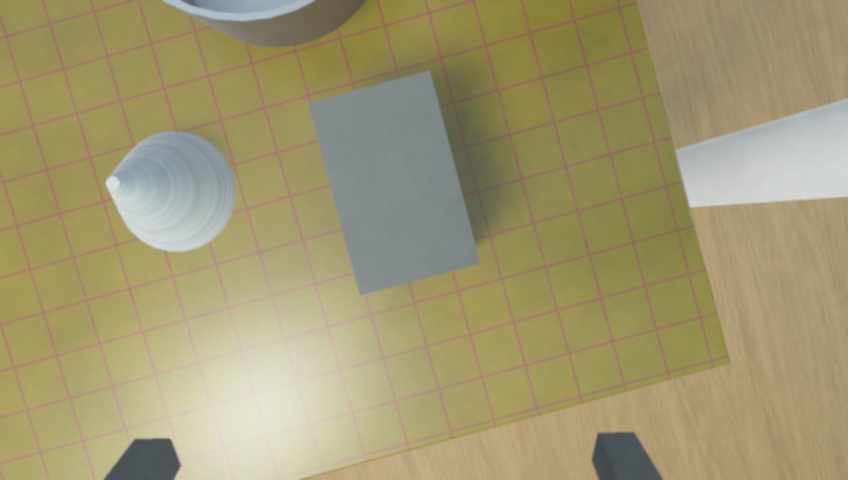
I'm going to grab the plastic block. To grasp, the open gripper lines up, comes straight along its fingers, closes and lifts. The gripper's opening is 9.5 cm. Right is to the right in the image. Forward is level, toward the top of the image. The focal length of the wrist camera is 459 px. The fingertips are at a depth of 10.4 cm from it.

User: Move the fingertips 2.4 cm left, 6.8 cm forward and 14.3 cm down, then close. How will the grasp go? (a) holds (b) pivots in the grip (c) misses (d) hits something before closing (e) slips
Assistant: d

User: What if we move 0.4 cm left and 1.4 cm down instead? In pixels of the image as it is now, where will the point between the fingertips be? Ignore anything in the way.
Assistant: [374, 423]

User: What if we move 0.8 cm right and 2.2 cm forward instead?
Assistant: [420, 354]
